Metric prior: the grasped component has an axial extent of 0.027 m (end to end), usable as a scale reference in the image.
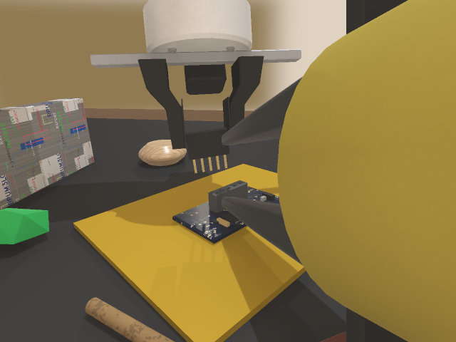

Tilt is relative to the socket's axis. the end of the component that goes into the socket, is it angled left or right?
right

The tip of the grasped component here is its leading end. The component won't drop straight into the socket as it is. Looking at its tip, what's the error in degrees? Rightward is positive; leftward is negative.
+5°

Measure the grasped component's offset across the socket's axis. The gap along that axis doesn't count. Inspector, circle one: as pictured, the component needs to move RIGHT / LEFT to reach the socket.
Right

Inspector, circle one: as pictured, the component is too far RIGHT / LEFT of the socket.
Left

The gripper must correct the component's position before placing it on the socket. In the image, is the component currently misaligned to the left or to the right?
To the left

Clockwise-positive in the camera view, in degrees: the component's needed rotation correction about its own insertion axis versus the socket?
-35°

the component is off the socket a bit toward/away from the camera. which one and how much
away, 14 mm
